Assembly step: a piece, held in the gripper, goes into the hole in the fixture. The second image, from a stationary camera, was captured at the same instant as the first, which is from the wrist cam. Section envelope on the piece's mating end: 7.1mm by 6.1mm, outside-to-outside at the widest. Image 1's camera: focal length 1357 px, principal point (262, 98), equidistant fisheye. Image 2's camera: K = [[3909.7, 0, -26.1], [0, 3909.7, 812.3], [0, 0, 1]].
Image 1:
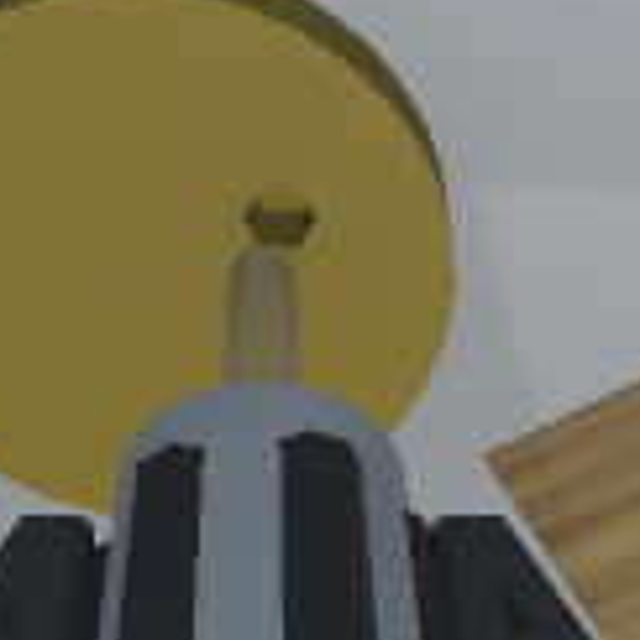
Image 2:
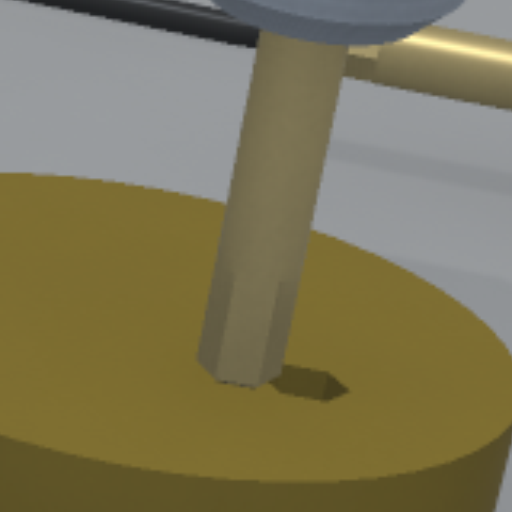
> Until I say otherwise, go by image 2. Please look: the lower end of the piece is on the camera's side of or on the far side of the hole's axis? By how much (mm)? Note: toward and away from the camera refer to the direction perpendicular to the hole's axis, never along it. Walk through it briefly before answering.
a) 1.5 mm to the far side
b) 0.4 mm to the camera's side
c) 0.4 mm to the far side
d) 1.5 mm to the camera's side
Image 2: tip at (237, 371), hole at (304, 382)
Image 1: tip at (262, 268), hole at (279, 219)
Let g be the gap along the axis, d the offset away from image 2's camera, and s the offset to the right in image 2
s ≈ -5.6 mm
In image 2 it looks -0.3 mm out along the axis: 0.93 g + 0.36 d = -0.3
In image 1 it looks -1.2 mm across the axis (right is positive): -0.89 d + 0.46 s = -1.2
Solving: g = 0.3 mm, d = -1.5 mm
Answer: d

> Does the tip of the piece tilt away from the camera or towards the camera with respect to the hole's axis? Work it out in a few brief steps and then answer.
Tip at (237, 371)
20 mm back along its center line: (282, 148)
If it were straight, that would be at (285, 142)
The difference has a component of 5.8 px towards the camera
At about 3.93 px/mm, that's 5.8 / 3.93 = 1.5 mm
Its tail end leans asin(1.5 / 20) = 4° that way, so its tip points away from the camera
Answer: away

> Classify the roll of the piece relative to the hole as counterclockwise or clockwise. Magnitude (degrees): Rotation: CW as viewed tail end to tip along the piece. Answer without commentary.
1° clockwise

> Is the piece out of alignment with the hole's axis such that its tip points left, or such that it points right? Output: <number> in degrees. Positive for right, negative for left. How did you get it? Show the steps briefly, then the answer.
Tip at (237, 371)
20 mm back along its center line: (282, 148)
If it were straight, that would be at (285, 142)
The difference has a component of 1.6 px left
At about 12.5 px/mm, that's 1.6 / 12.5 = 0.1 mm
Its tail end leans asin(0.1 / 20) = 0° that way
Answer: 0

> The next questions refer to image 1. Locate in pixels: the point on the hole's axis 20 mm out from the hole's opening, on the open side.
(268, 321)

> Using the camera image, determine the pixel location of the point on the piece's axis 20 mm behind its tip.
(262, 383)

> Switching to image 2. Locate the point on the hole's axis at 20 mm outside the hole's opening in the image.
(354, 154)

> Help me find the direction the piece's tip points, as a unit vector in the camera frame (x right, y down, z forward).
[-0.14, 0.83, 0.54]

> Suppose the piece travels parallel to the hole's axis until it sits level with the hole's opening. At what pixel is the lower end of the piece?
(236, 375)

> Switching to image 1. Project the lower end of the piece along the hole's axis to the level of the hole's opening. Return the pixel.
(262, 266)
